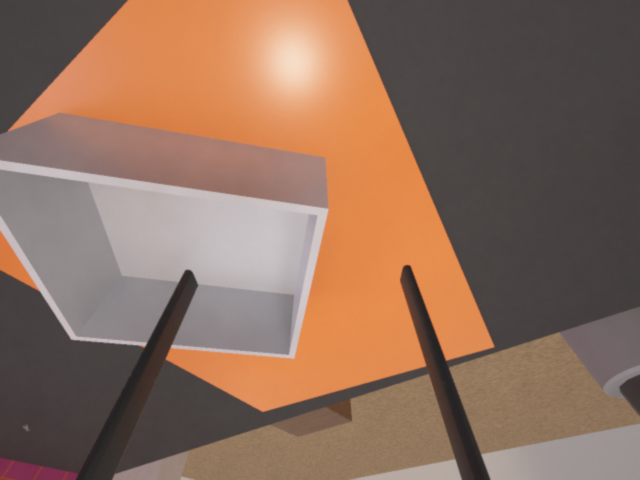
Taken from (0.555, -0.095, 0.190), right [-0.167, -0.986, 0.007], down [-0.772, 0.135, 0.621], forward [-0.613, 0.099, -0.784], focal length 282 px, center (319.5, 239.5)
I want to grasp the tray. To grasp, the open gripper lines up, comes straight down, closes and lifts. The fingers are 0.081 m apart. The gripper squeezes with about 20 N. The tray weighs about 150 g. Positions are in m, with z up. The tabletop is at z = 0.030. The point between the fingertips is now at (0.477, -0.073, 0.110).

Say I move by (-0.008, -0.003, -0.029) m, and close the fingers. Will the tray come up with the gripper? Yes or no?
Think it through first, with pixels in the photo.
Open fingertips: (228, 245) and (392, 241)
Their height above the table: 0.051 m
Way in: clear.
The fingers overlap it by 0.005 m from their tips.
They meet a corner or a slope.
That's too steep for friction to hold.
Answer: No

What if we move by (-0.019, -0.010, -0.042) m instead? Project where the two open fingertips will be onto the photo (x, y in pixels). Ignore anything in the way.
(254, 243) and (401, 239)

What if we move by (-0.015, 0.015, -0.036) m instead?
(205, 251) and (356, 248)

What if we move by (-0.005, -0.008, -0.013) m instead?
(228, 262) and (411, 258)

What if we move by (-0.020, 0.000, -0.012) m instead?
(222, 288) and (394, 284)
